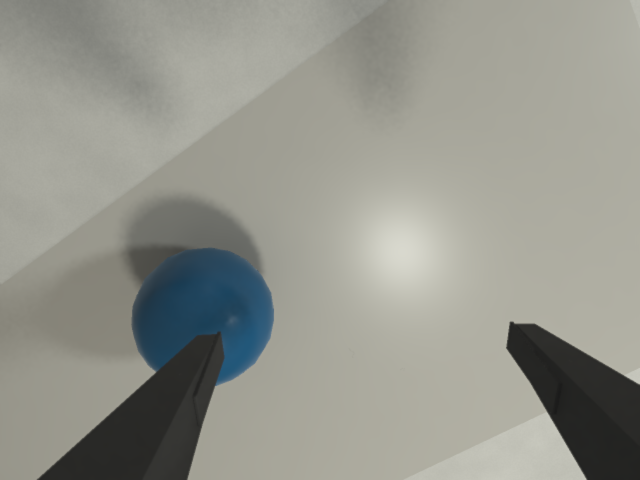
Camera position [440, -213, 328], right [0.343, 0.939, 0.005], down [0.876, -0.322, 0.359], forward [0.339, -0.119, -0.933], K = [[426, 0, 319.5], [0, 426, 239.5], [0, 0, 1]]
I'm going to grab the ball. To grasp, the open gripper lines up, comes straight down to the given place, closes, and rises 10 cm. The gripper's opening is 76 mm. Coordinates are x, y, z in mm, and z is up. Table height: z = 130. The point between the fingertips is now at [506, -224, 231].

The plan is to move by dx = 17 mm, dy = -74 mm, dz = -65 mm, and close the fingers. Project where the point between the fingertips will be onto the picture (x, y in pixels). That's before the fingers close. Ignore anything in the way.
[201, 334]

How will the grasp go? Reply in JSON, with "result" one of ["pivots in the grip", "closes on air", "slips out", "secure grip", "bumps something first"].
{"result": "secure grip"}

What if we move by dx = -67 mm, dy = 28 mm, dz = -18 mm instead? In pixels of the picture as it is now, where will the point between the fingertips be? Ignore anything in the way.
[380, 46]

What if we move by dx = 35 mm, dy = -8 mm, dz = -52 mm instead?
[359, 339]

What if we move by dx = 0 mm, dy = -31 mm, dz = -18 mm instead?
[264, 336]

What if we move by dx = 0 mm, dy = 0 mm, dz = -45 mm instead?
[352, 268]
